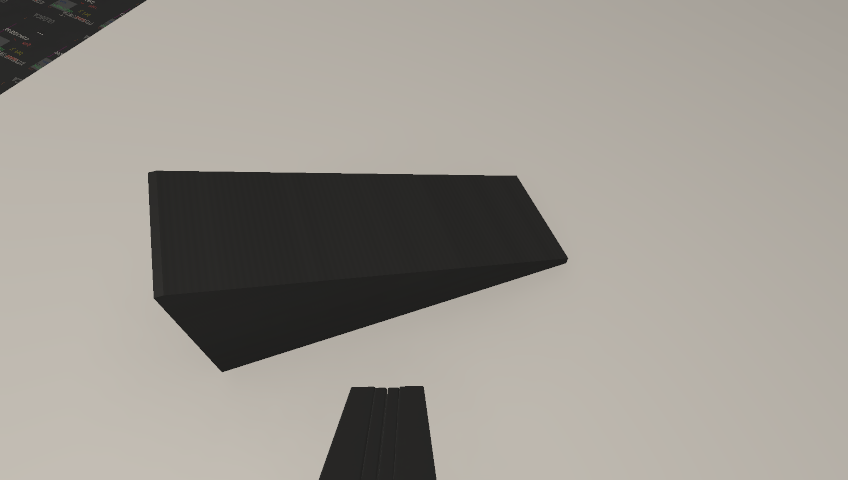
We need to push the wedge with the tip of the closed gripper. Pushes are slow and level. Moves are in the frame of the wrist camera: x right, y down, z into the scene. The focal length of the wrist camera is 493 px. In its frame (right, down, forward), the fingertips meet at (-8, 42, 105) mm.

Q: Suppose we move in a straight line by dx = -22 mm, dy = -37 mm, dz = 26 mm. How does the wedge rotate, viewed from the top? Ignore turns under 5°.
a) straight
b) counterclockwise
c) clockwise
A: c
